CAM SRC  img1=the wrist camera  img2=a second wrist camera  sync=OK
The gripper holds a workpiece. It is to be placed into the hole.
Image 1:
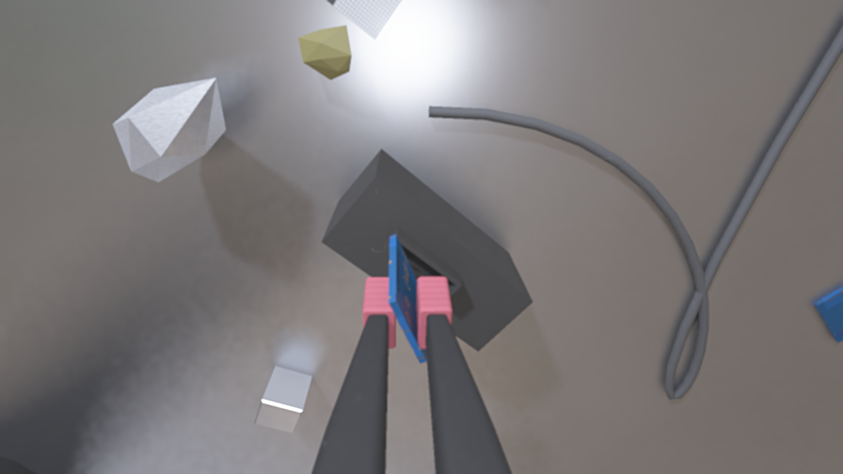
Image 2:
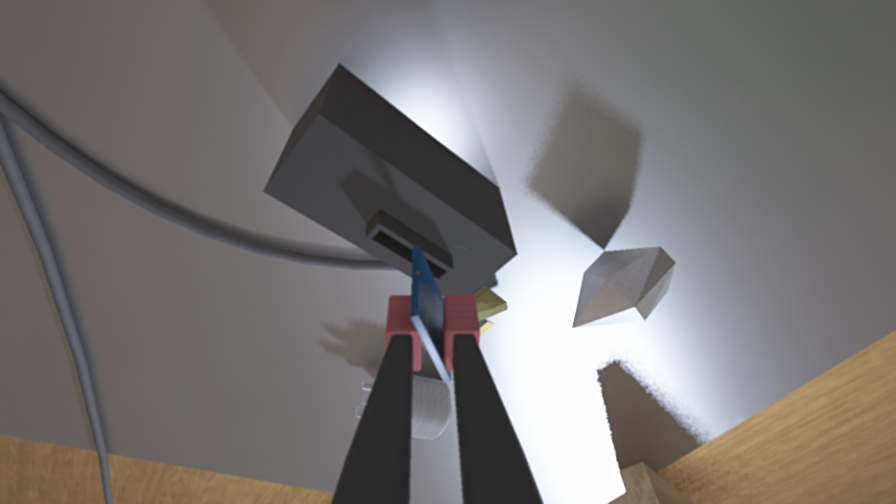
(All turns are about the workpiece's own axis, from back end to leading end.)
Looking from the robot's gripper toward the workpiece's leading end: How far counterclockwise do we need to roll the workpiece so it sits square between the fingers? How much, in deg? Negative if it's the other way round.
-21

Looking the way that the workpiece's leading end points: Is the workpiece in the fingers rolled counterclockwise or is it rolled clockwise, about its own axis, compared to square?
counterclockwise

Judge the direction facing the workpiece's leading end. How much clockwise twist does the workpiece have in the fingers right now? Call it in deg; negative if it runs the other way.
21

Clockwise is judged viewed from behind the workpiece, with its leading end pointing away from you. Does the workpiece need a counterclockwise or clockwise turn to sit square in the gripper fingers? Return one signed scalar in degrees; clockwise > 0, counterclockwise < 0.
21
